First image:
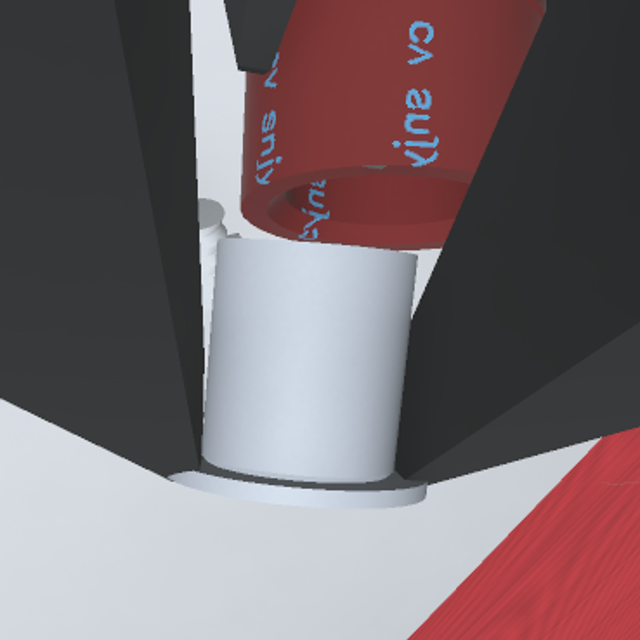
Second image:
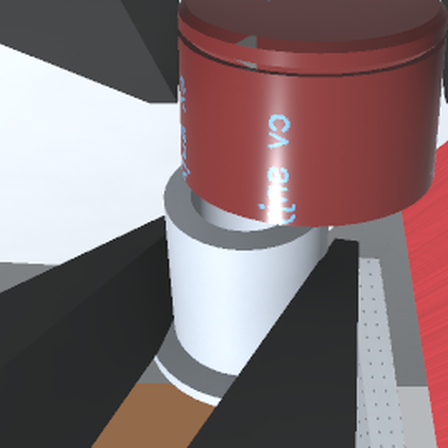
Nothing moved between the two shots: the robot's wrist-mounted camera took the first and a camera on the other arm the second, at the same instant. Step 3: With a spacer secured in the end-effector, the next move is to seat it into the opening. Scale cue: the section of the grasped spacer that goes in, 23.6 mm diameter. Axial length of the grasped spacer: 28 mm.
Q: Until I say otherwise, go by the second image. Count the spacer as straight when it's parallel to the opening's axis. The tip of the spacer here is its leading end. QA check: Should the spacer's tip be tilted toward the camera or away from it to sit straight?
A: The tip should be tilted 12° away from the camera.
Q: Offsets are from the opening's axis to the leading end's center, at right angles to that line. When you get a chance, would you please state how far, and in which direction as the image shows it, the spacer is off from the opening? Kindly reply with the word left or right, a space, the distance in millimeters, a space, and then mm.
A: left 8.4 mm
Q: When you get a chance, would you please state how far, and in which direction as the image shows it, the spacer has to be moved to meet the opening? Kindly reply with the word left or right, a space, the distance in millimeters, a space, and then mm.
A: right 8.4 mm
